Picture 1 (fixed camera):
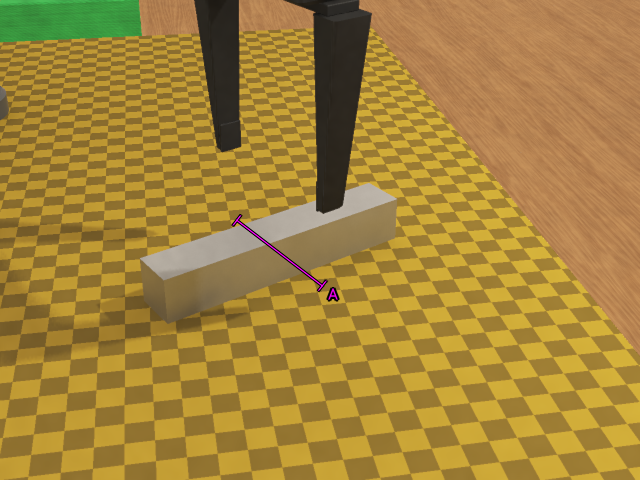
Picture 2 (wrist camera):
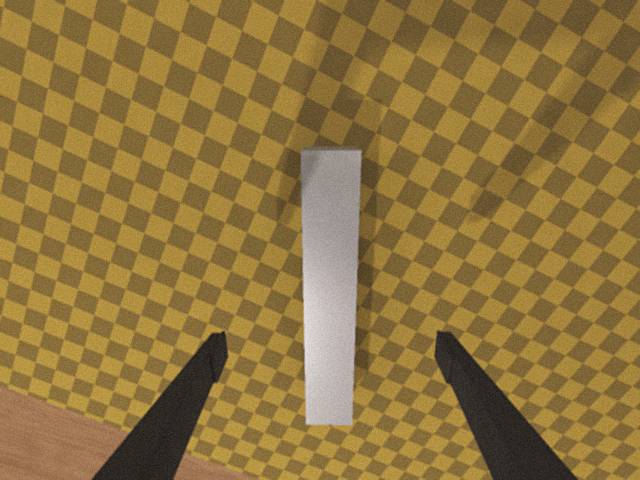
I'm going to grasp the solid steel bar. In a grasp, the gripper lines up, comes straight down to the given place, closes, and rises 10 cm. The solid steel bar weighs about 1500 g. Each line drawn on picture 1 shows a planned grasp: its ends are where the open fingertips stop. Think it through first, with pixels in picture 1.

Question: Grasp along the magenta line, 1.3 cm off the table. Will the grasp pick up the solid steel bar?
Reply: Open fingertips: [236, 220] and [322, 285]
Way in: clear.
The fingers overlap it by 1.9 cm from their tips.
Width at the pads: 3.1 cm
Once gripped, the pads press on it head-on.
Weight: about 1500 g
Center of mass: [276, 247], 0.1 cm horizontally from the middle of where it's gripped
The pads can hold that.
Answer: Yes
